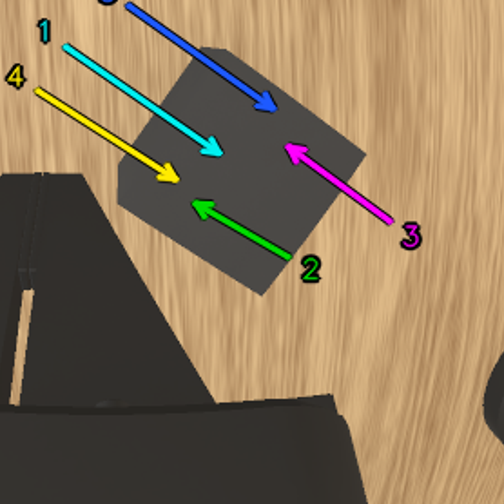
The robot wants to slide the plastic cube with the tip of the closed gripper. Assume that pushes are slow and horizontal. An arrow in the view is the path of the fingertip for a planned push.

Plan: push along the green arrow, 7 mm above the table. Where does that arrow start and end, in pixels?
From (288, 257) to (195, 203)

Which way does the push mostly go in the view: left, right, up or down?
left

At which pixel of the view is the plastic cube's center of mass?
(230, 160)

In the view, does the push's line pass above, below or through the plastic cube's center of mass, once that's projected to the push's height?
Below it

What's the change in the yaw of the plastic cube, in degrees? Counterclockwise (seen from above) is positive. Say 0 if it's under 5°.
-34
